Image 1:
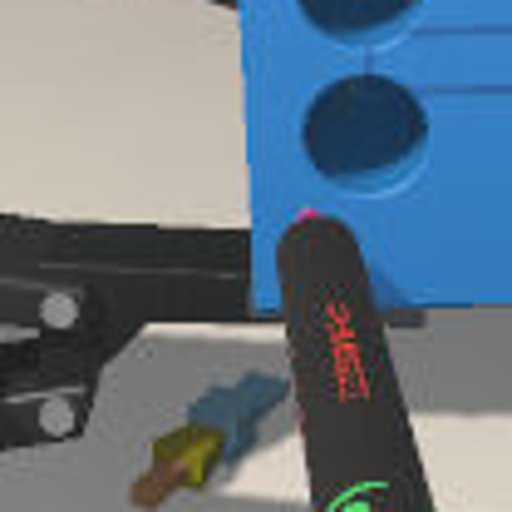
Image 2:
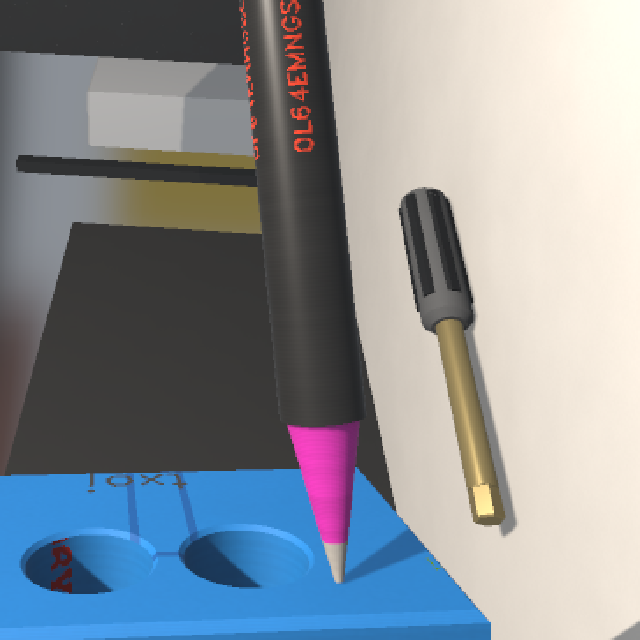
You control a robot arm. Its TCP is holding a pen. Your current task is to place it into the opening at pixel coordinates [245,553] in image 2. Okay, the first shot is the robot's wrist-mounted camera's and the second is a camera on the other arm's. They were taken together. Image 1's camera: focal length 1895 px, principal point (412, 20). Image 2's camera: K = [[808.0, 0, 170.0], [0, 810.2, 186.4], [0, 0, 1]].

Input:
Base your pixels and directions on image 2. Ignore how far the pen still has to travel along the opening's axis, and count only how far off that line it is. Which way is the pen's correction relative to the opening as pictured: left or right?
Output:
Left
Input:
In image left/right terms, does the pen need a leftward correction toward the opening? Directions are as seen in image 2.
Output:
Yes
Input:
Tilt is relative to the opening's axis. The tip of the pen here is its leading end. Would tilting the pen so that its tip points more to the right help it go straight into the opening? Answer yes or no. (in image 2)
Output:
no
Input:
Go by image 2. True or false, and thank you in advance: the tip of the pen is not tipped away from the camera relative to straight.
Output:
True
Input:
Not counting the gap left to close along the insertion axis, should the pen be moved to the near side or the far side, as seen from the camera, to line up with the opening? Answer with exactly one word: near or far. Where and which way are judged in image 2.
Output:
far
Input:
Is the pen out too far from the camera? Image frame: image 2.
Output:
No
